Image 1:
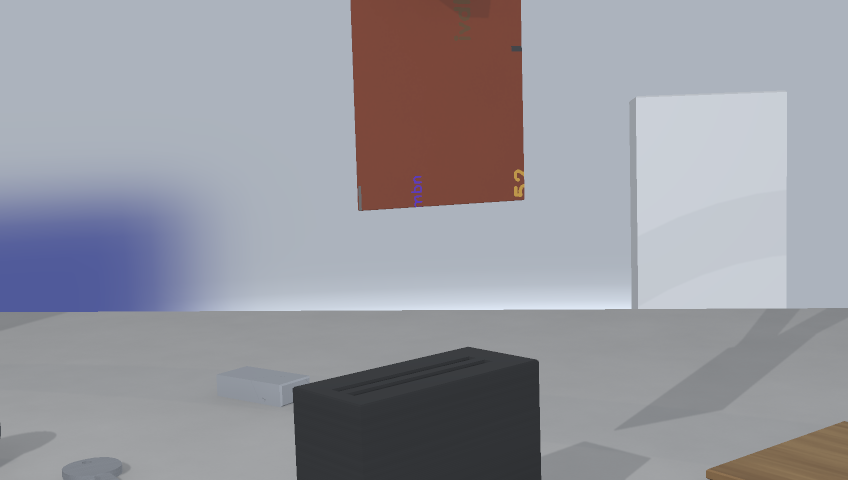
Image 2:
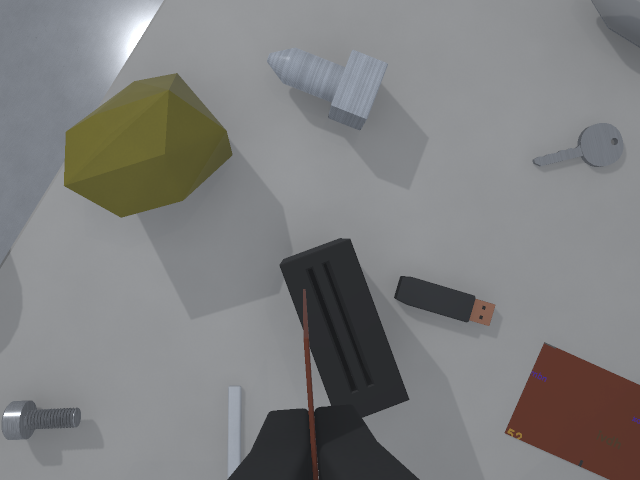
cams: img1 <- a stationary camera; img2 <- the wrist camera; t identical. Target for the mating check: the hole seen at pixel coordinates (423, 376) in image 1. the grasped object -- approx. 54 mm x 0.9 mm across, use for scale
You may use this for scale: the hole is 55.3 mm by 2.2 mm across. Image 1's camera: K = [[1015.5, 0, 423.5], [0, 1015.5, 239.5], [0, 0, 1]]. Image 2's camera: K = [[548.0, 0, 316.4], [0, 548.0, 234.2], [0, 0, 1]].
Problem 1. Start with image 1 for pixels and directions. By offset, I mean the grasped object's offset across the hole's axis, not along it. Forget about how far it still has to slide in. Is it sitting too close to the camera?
Yes
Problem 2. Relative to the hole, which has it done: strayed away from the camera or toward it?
toward
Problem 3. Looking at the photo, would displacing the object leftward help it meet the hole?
Yes
